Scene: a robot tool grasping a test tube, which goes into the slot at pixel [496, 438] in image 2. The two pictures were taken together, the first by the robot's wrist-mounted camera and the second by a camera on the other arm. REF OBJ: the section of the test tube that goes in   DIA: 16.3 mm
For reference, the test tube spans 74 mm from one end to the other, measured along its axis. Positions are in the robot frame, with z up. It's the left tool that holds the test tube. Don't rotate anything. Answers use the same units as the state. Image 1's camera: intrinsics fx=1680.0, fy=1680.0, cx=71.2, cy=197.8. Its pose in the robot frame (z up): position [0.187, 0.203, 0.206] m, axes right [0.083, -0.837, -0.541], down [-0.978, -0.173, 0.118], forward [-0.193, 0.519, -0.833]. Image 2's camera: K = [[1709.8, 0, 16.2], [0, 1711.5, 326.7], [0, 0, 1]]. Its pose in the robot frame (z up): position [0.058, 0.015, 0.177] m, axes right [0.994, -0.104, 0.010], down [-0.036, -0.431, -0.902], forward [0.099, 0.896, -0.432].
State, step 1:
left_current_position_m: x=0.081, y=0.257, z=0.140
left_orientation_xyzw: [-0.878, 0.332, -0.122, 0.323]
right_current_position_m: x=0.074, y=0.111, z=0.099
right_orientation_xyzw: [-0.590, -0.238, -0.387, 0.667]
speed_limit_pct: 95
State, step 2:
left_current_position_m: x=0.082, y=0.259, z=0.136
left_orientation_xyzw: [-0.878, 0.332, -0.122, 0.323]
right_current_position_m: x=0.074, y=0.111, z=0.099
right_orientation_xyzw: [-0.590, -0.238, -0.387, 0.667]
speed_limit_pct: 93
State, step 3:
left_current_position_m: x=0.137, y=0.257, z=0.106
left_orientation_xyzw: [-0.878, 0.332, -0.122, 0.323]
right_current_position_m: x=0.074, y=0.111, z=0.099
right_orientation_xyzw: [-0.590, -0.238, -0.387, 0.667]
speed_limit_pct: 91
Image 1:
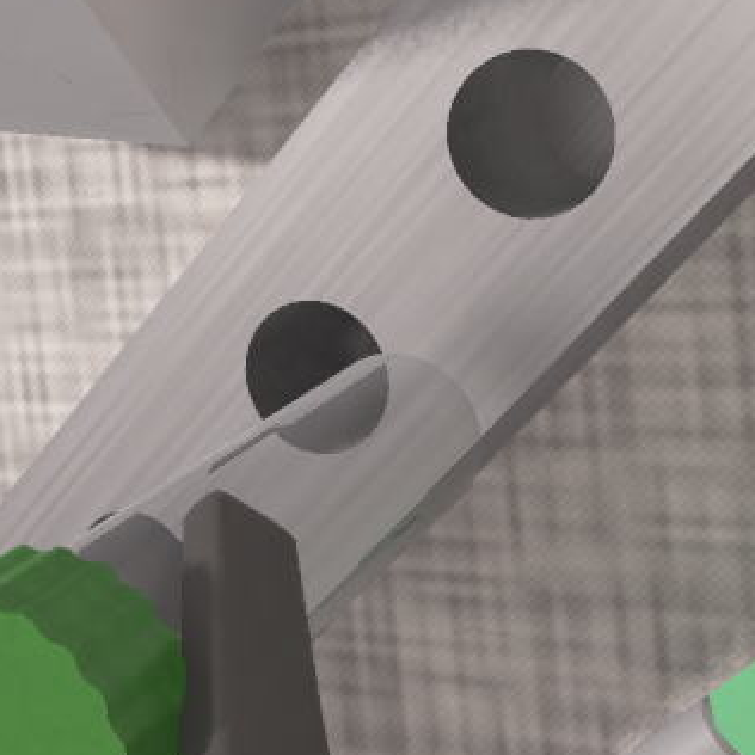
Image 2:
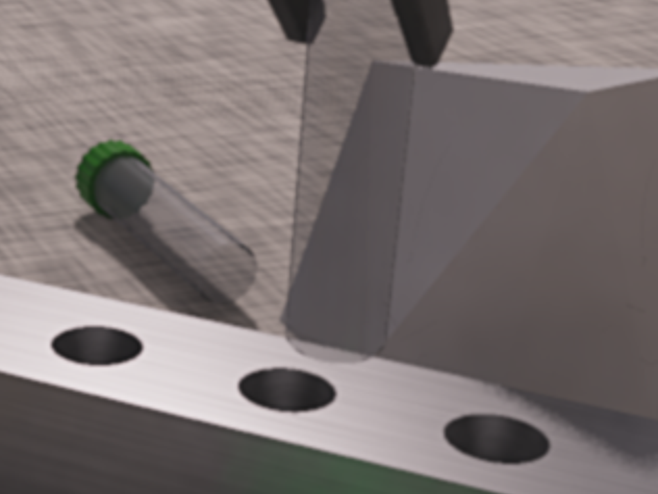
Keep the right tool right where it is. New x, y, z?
x=0.074, y=0.111, z=0.099
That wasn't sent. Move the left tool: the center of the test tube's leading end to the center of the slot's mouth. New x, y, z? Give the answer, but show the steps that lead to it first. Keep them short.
Now at x=0.137, y=0.257, z=0.106
Move by x=0.028, y=-0.003, z=-0.018
x: 0.137 + 0.028 = 0.165
y: 0.257 - 0.003 = 0.254
z: 0.106 - 0.018 = 0.088
Answer: x=0.165, y=0.254, z=0.088
